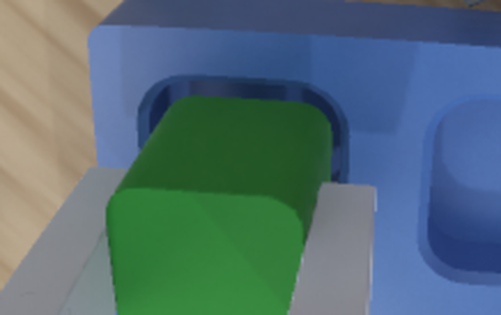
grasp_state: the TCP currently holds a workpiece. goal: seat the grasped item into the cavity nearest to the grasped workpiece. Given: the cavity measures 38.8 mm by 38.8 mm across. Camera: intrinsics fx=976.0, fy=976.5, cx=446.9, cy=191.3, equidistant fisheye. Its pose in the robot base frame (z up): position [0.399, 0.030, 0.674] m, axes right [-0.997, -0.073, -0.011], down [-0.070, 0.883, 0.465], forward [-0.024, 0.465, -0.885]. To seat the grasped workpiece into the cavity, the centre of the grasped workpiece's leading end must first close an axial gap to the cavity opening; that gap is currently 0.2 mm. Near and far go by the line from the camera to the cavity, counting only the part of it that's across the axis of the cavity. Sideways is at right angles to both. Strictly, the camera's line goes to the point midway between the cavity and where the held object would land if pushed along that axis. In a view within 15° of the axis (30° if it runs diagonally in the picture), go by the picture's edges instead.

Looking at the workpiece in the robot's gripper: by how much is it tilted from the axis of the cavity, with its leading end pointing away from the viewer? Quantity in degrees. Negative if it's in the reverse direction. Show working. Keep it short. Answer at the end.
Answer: If it were straight, the workpiece would be seen about 29° from end-on
It's seen about 30° from end-on
Its tail end leans 30 - 29 = 1° away from the viewer, so its leading end points toward the viewer
Final answer: -1

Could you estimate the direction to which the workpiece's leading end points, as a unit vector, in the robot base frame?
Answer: [0.00, 0.00, -1.00]

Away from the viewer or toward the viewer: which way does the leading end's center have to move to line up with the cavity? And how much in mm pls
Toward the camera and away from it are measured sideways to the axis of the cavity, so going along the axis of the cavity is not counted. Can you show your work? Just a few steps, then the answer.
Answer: Leading end at (248, 175), cavity at (242, 177)
Gap along the axis ≈ 0.2 mm
Pushed straight in, it lands at (248, 174)
Its miss has a component of 4.8 px toward the viewer
Scale that way ≈ 4.38 px/mm
Offset = 4.8 / 4.38 = 1.1 mm
Final answer: away, 1.1 mm

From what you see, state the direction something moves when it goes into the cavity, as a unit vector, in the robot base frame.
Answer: [0.00, 0.00, -1.00]

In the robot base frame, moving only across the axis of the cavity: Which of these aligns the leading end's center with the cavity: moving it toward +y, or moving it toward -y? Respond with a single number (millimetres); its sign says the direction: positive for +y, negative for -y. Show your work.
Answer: Move to the right ≈ -1.0 mm, along [-0.93, 0.37, 0.00]
Move away from the viewer ≈ 1.1 mm, along [0.37, 0.93, 0.00]
y: -1.0 × 0.37 + 1.1 × 0.93 = 0.7 mm
Final answer: 0.7

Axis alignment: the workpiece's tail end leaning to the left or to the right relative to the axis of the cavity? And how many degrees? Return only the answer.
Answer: 0 degrees

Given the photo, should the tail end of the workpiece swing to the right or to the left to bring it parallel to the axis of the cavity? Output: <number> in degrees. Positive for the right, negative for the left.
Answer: 0

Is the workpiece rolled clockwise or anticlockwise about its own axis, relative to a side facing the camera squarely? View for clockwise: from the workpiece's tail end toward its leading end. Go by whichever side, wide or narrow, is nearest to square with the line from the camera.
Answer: anticlockwise
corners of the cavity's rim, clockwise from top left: (143, 81), (340, 93), (336, 267), (156, 252)
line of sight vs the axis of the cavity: 30 degrees
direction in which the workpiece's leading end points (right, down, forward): [0.01, -0.47, 0.88]
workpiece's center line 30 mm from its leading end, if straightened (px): (215, 254)
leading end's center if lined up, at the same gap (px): (241, 177)
